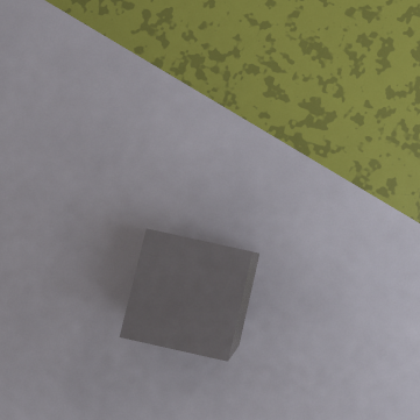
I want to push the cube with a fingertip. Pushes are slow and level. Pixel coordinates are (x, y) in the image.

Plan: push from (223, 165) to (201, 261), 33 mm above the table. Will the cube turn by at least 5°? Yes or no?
No
